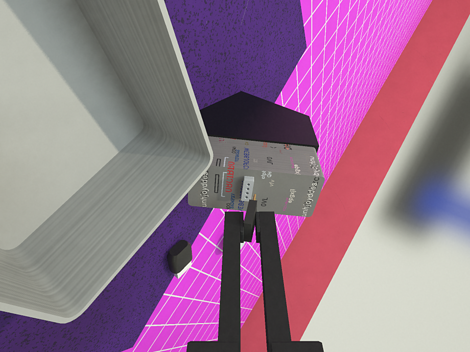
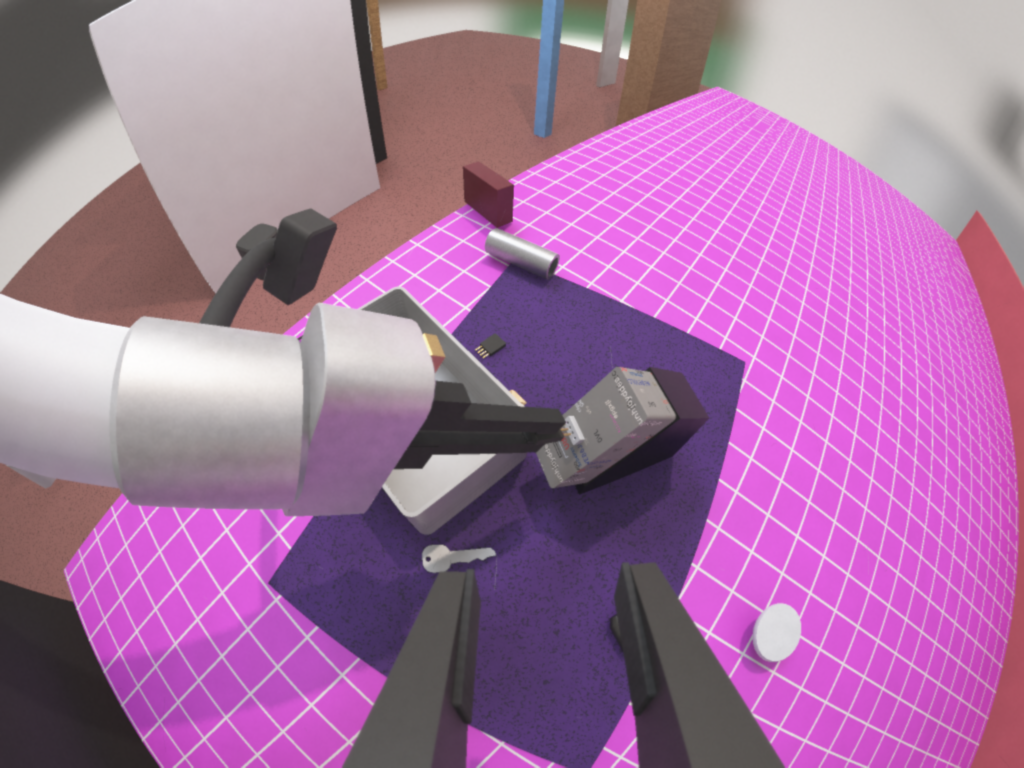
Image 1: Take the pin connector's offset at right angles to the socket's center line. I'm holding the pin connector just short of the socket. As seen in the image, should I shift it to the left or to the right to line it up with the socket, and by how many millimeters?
To the left, 4.5 mm

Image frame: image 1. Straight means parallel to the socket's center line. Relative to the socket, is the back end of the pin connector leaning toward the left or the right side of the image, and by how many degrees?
Toward the left side, 9 degrees

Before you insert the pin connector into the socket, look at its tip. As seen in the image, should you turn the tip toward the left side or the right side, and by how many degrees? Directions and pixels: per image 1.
The left side, 9 degrees

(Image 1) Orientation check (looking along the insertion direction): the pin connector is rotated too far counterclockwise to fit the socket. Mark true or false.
True
